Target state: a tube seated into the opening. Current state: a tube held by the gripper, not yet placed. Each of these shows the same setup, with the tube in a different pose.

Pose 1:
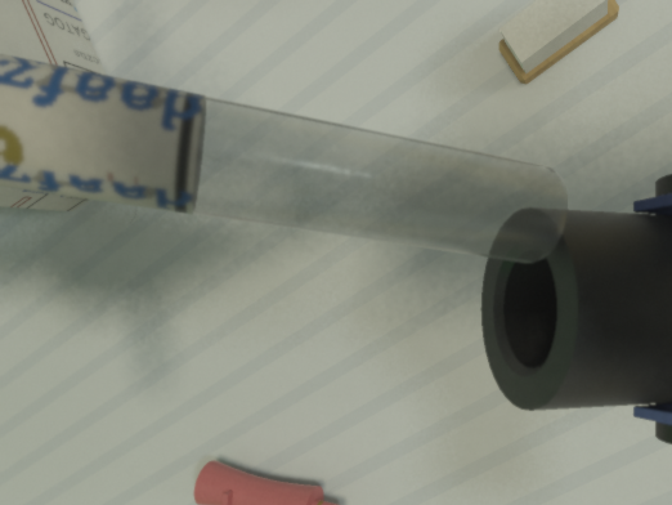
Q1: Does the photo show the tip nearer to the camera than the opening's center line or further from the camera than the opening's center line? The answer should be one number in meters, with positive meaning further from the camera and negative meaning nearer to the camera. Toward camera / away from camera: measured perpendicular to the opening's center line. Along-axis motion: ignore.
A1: -0.0065

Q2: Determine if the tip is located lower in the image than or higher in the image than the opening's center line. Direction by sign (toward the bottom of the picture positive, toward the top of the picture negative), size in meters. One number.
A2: -0.0101

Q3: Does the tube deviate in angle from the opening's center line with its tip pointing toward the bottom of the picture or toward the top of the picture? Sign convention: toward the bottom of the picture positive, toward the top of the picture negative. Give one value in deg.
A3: +6

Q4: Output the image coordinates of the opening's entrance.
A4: [522, 309]

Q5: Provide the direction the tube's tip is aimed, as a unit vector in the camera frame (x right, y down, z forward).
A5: [0.95, 0.11, 0.30]

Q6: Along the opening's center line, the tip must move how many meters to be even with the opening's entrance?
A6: 0.0014 m

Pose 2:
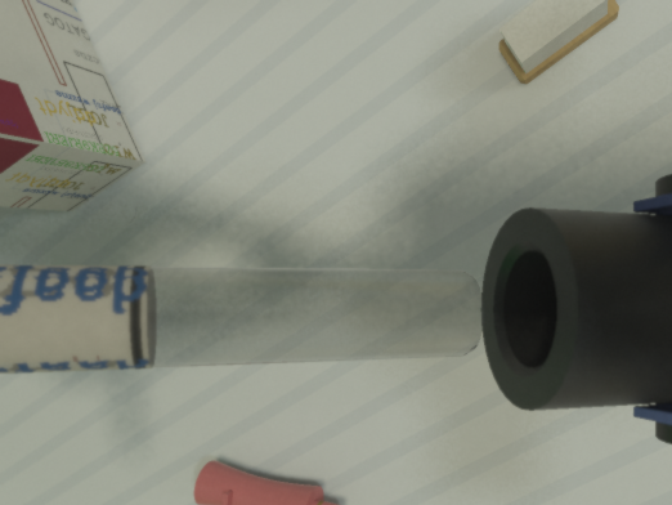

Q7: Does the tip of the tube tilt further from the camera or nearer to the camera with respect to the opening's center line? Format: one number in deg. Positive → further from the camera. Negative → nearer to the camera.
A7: 0

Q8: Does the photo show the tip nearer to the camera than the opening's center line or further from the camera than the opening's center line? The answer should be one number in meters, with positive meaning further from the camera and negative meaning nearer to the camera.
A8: +0.0021

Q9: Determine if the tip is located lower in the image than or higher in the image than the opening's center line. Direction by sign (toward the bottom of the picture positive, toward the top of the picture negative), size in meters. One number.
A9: +0.0004

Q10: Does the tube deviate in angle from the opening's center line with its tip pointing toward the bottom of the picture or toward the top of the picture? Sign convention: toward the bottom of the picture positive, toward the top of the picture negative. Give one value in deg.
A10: -1

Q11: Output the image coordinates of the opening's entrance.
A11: [522, 309]

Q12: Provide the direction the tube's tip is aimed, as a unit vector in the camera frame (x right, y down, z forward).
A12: [0.95, -0.01, 0.30]

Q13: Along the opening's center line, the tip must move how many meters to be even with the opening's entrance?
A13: 0.0058 m

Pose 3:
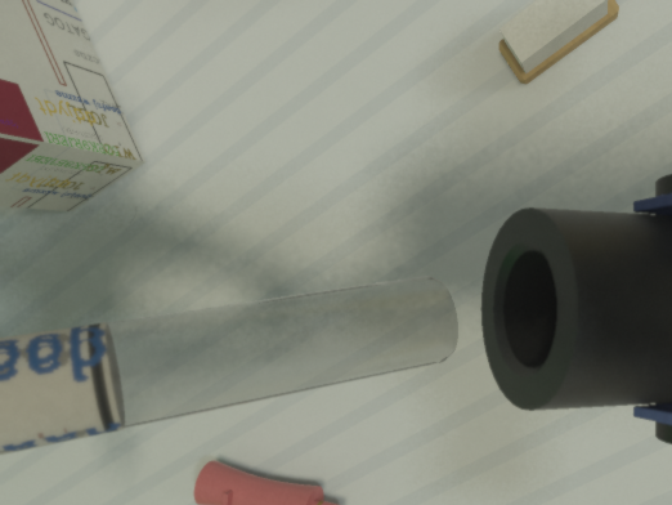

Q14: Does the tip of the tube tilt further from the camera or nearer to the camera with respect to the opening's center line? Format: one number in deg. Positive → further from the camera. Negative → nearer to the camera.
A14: +4

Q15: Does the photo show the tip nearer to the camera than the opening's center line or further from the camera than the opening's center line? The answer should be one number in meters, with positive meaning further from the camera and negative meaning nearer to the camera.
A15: +0.0021

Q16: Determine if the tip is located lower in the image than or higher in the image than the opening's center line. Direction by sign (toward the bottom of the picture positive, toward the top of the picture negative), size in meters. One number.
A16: +0.0010

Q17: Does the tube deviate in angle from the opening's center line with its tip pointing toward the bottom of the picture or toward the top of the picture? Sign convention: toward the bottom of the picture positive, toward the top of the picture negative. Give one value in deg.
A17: -9

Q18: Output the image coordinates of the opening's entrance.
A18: [522, 309]

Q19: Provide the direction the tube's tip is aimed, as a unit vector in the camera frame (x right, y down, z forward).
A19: [0.92, -0.15, 0.37]

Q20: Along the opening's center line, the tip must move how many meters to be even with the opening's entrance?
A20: 0.0092 m
